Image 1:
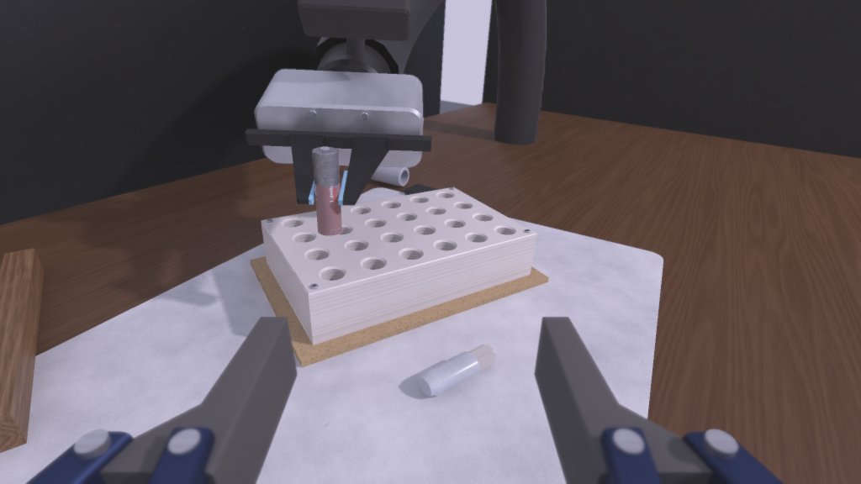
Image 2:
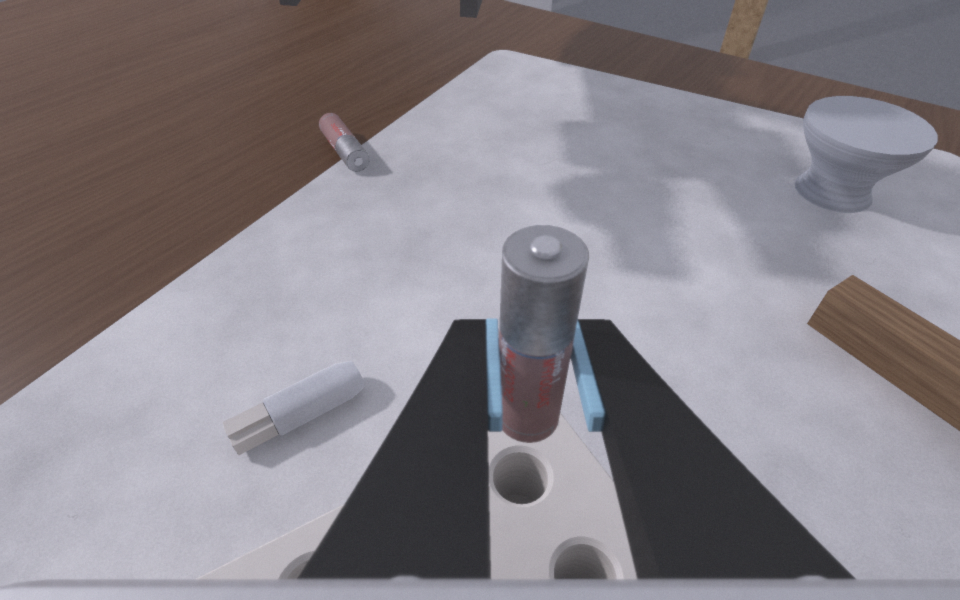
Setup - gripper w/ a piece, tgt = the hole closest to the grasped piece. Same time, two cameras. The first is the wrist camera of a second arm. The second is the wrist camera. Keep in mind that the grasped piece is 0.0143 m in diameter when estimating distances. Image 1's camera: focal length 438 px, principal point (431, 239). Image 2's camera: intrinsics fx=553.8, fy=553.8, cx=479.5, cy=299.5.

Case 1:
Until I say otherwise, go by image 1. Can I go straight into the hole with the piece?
Yes. It's lined up and straight, so slide it straight in.
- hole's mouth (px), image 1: (332, 273)
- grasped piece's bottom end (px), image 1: (330, 231)
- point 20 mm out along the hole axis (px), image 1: (330, 245)
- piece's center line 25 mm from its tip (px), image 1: (327, 192)
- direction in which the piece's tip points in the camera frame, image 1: [-0.05, 0.89, 0.45]
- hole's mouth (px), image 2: (520, 475)
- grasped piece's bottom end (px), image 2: (527, 415)
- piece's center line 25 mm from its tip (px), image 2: (535, 346)
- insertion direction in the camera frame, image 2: [0.00, 0.69, 0.72]
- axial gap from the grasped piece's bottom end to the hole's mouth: 30 mm
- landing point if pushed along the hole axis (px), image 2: (520, 475)
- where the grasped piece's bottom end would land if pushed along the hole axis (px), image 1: (332, 272)
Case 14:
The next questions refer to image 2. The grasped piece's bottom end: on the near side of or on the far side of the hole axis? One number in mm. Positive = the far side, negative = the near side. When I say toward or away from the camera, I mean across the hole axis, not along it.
0
